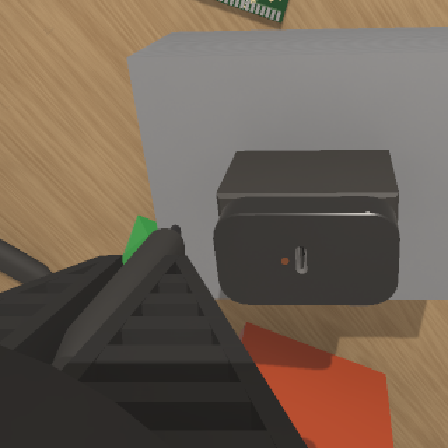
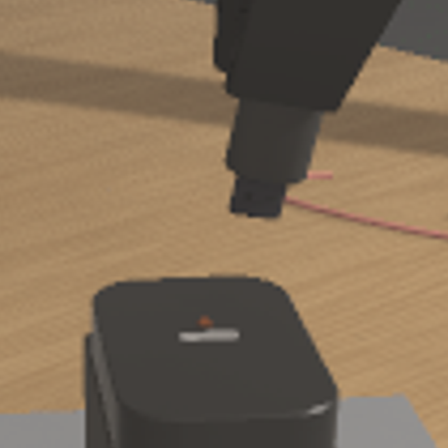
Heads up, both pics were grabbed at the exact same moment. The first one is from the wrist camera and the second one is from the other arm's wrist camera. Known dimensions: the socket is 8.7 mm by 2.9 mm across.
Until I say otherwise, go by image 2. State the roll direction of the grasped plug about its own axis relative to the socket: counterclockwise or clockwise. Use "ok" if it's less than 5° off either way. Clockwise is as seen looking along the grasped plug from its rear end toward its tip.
ok

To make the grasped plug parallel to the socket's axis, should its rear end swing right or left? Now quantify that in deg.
Left, 11°

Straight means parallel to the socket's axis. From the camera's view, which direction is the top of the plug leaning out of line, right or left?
Right

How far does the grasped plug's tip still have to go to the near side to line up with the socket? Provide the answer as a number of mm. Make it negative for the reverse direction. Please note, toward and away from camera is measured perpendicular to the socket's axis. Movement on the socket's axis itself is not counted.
30.8

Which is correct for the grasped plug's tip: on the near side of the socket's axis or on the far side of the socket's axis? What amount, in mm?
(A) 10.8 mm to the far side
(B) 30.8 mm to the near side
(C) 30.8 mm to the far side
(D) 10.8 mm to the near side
C
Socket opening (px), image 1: x=301, y=260
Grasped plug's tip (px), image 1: x=176, y=240
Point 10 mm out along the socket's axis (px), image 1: x=298, y=286
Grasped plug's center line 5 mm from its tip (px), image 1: x=170, y=249
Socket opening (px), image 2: x=209, y=335
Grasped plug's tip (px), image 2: x=253, y=215
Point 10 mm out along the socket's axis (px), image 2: x=211, y=269
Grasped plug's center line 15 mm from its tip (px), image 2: x=277, y=122
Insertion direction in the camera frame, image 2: [0.02, 0.88, 0.47]
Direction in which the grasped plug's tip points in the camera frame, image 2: [-0.18, 0.86, 0.48]
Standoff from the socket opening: 7.1 mm
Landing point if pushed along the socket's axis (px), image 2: x=251, y=258
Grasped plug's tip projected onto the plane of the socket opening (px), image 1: x=185, y=224
